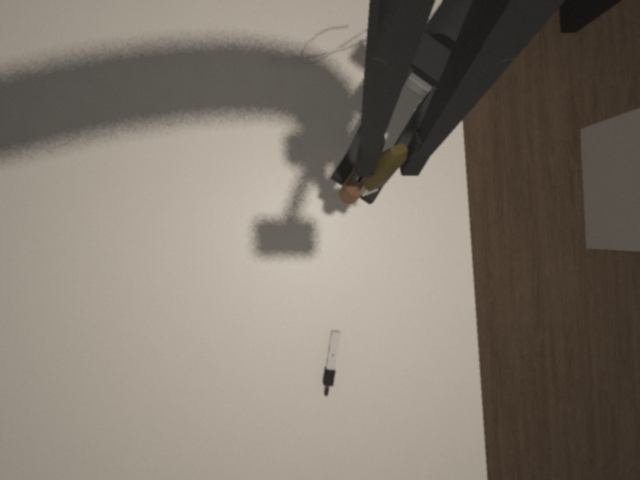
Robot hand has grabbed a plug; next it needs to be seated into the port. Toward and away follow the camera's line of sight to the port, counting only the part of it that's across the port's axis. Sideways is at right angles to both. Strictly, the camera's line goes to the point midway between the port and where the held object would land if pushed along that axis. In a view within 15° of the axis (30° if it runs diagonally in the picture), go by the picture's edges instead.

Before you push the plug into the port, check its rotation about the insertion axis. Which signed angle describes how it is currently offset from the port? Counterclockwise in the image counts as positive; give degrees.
-35°
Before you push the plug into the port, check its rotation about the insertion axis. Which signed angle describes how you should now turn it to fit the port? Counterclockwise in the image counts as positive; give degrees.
+35°
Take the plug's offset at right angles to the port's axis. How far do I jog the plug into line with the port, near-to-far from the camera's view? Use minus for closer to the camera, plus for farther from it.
+6.8 mm
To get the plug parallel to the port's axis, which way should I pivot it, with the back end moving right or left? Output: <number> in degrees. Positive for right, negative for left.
+4
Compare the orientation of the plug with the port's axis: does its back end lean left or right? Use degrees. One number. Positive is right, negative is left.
-4
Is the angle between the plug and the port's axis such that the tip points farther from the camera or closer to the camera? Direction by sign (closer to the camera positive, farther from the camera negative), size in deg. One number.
-5
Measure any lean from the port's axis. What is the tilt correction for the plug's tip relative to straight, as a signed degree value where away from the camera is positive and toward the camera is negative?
-5°
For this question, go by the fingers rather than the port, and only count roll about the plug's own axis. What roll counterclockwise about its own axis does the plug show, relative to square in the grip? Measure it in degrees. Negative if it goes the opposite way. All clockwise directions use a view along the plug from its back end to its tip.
+23
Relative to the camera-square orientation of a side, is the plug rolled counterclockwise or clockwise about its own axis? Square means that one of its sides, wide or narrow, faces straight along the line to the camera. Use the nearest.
clockwise
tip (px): (368, 191)
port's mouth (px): (360, 175)
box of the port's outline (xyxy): [353, 167, 367, 183]
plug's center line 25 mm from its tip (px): (380, 174)
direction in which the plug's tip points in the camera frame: [-0.13, 0.23, 0.96]
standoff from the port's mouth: 1.4 mm
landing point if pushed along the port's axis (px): (367, 191)
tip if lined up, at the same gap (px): (361, 174)
